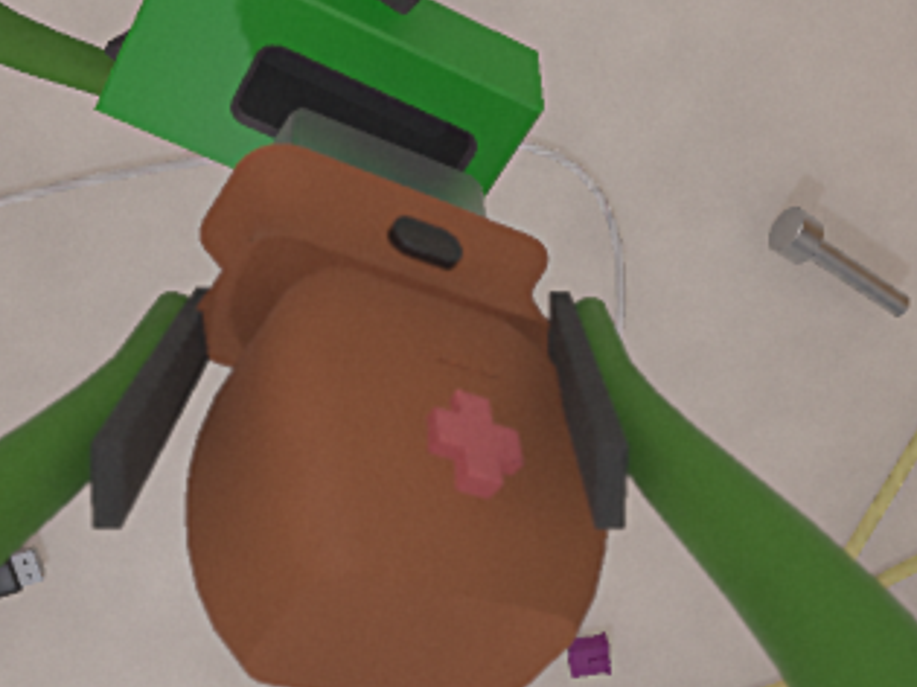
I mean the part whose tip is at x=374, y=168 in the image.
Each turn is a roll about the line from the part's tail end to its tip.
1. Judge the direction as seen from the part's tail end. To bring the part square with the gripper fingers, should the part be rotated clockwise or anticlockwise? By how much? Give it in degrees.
30° anticlockwise

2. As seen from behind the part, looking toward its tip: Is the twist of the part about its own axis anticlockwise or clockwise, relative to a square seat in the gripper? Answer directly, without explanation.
Clockwise

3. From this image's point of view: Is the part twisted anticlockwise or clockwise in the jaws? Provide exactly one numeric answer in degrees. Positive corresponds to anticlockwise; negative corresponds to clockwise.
-30

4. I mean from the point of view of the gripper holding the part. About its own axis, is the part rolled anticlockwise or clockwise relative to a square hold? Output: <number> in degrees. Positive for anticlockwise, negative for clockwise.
-30
